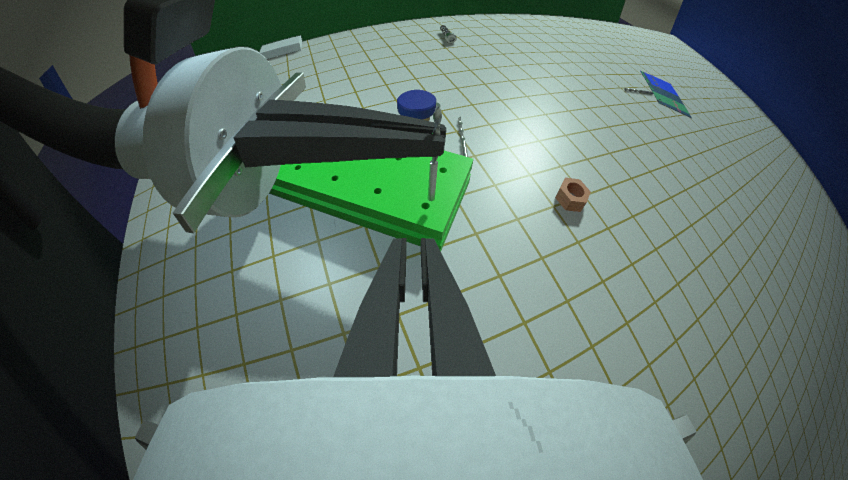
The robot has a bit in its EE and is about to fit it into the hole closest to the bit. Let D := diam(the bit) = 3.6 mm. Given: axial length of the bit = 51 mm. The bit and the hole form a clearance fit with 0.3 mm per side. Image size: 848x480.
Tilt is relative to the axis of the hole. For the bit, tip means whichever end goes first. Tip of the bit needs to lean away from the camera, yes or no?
Yes
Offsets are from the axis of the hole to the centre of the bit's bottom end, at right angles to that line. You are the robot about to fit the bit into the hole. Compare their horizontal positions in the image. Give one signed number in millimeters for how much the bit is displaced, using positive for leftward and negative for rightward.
-2.7 mm
